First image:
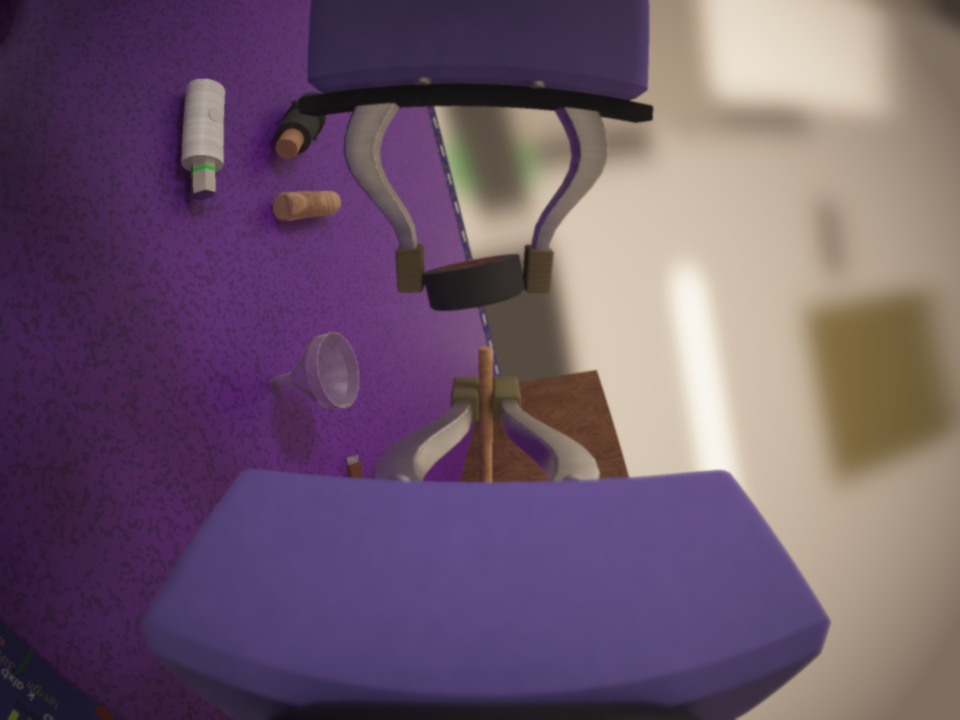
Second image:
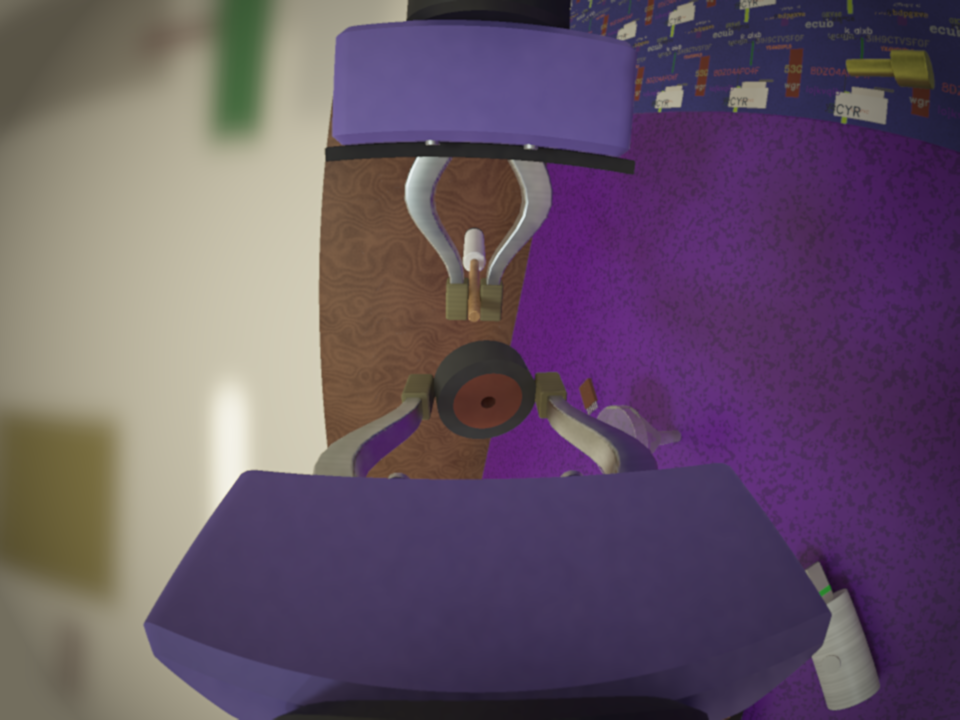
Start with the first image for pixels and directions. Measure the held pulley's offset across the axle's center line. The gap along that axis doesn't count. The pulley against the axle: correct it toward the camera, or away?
toward the camera
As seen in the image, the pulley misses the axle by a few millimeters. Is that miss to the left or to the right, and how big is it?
To the left, 3 mm
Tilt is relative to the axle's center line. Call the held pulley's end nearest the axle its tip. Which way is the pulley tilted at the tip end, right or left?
Right
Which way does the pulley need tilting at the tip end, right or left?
Left
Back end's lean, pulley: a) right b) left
b
